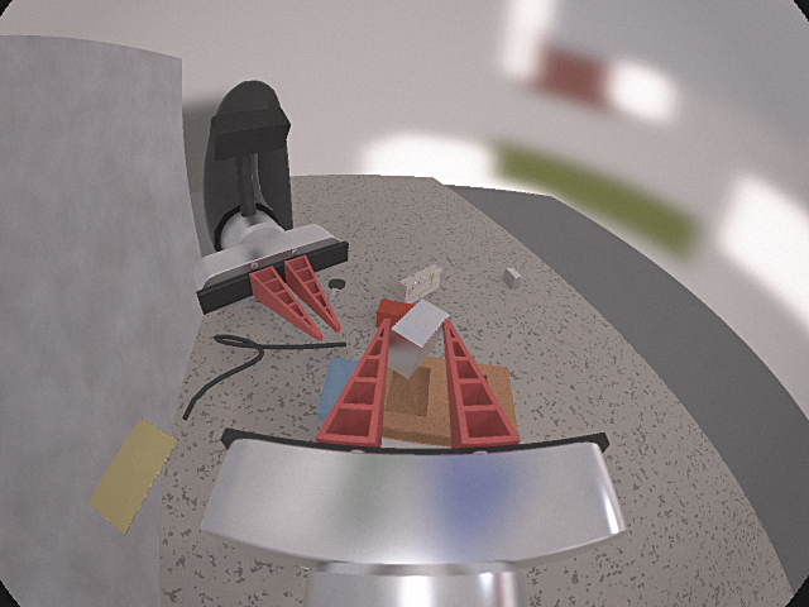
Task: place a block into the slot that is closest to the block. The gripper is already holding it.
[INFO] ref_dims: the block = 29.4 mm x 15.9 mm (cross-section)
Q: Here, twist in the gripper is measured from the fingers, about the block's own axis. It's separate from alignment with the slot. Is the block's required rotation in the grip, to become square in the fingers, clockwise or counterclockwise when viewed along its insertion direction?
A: Counterclockwise

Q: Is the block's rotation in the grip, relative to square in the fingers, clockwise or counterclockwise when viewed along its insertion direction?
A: Clockwise

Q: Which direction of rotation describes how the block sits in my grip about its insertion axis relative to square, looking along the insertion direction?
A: Clockwise

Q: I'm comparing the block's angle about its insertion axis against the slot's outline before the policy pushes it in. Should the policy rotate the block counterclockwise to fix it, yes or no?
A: Yes.

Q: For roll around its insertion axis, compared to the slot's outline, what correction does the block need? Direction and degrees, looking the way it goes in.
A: Counterclockwise 24°

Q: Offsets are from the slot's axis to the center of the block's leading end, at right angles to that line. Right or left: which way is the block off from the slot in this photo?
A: It's off to the left.

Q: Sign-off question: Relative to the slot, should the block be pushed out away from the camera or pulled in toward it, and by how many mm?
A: In toward the camera, 4 mm

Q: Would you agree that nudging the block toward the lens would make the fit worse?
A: No

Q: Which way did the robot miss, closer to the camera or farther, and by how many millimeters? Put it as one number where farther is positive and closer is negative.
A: +4 mm

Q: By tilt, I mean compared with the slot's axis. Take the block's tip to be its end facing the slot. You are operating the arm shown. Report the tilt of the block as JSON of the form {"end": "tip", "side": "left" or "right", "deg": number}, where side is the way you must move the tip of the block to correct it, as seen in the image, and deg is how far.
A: {"end": "tip", "side": "right", "deg": 8}

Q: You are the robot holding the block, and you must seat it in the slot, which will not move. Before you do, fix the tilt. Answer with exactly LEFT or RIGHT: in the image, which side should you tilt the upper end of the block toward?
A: LEFT
